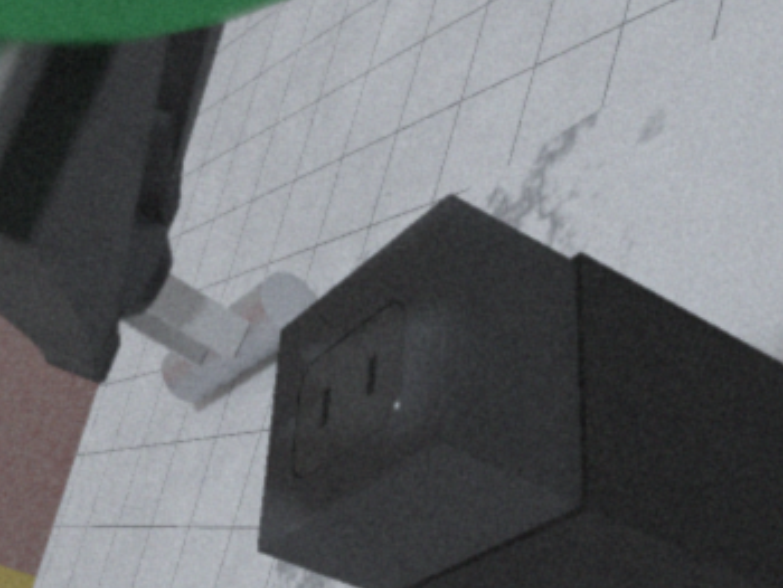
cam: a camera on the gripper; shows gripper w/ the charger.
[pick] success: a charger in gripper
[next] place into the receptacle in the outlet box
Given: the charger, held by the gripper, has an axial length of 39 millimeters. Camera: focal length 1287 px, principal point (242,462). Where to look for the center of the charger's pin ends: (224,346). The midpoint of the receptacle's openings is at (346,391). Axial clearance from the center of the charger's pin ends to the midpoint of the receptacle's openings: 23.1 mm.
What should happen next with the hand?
Tilt the charger's rear end 7.1° down in the image and 3.7° towards the camera, pivoting on its tip. Twist it 22.7° counterclockwise, as seen from its rear end. Move the charger 1.4 mm up in the image and 0.7 mm away from the camera. Then push it straight in.
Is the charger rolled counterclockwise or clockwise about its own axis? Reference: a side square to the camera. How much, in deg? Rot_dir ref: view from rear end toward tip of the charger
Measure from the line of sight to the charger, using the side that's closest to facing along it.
Counterclockwise, 17.1°
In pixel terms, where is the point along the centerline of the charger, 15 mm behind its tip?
(143,297)
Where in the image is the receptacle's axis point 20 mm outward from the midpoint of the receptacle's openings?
(242,345)
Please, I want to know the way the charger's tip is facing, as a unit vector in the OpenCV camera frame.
[0.81, 0.46, 0.37]
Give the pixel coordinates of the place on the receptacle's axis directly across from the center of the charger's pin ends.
(226,337)
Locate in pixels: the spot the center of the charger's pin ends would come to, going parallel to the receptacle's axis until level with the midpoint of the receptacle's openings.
(345,399)
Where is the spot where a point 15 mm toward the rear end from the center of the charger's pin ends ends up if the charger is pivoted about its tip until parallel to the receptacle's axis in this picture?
(139,309)
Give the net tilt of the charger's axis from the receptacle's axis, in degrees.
8.0°
